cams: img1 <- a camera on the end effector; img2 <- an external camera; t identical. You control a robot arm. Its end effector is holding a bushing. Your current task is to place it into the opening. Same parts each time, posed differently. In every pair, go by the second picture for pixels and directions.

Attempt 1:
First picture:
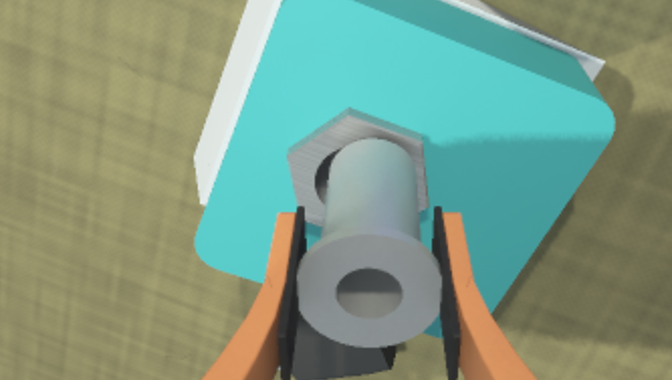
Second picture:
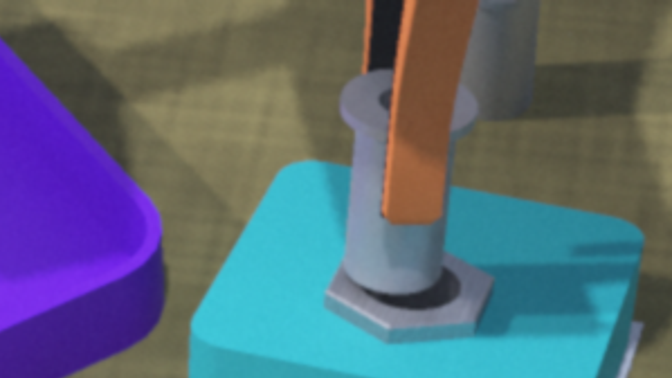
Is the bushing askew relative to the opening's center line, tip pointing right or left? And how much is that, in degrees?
0°
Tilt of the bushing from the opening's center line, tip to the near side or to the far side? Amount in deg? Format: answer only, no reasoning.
1° to the far side
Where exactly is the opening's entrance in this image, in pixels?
(410, 283)
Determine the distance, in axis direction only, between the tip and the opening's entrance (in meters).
0.002

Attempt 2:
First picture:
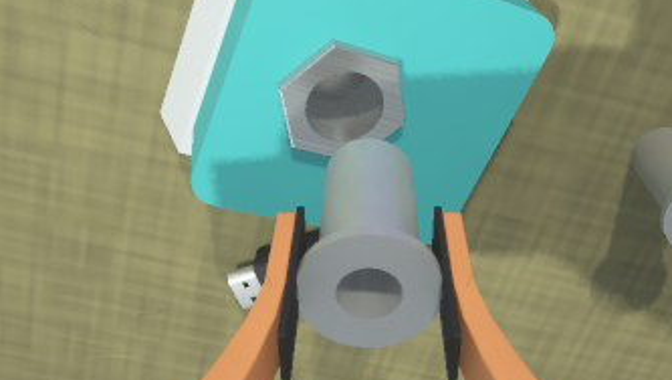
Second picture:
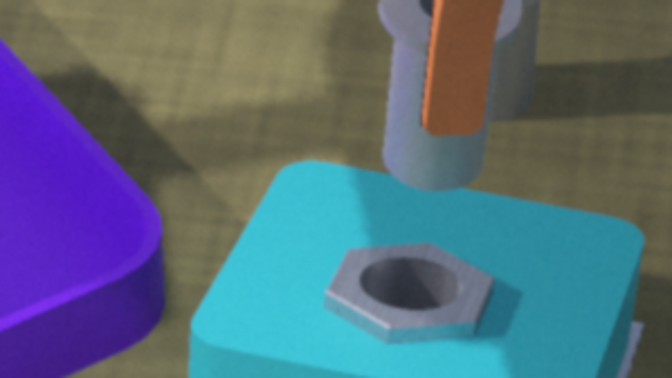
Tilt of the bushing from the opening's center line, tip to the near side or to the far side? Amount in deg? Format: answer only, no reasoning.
12° to the far side
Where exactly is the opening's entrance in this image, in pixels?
(410, 283)
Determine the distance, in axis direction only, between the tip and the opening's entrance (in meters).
0.024

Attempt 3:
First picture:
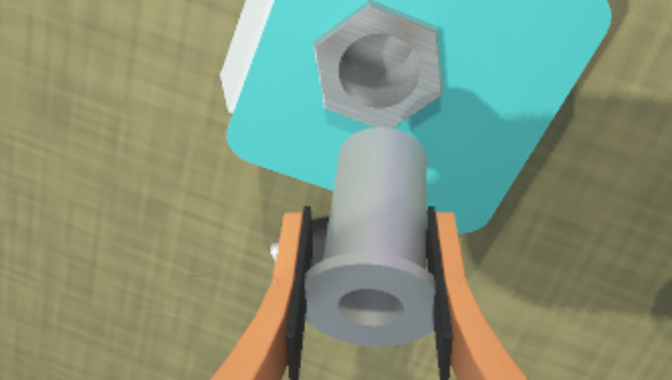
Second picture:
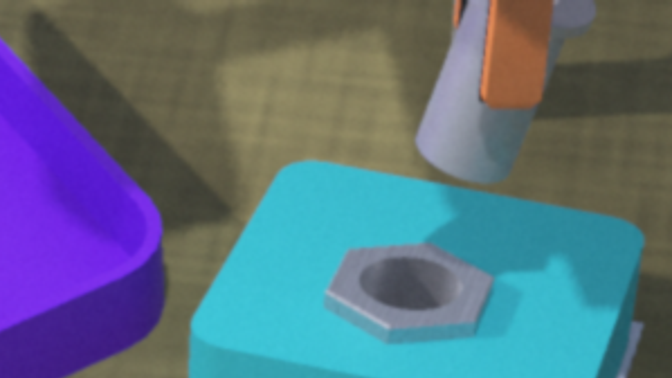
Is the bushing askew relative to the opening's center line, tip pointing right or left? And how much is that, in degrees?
14° left
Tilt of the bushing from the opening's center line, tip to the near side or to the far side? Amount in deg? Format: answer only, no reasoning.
1° to the far side
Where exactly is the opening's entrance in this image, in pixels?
(410, 283)
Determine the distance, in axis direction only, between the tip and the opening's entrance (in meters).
0.025

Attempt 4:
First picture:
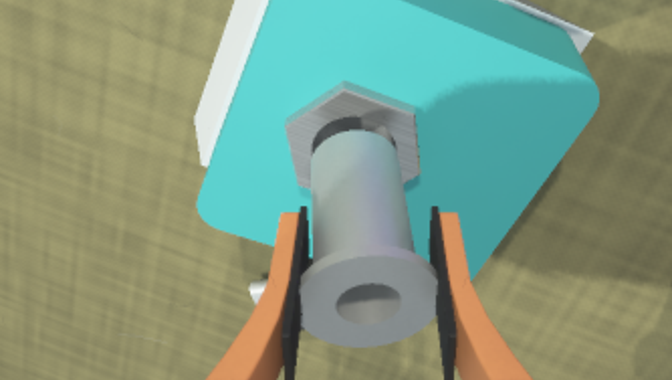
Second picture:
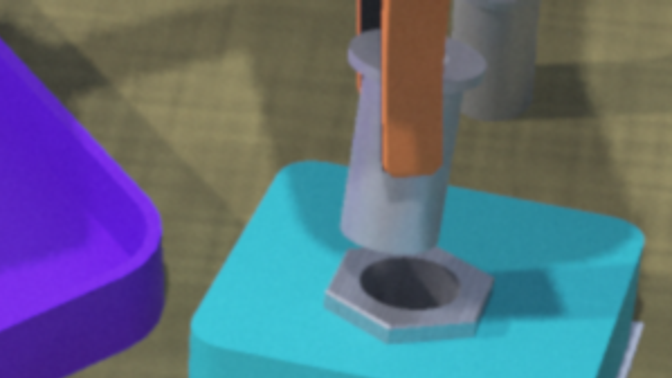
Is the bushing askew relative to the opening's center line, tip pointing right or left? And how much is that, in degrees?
3° left
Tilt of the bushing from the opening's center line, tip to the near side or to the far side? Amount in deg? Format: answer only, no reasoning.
6° to the near side
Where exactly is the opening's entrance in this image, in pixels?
(410, 283)
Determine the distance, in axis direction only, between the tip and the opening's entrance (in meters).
0.010
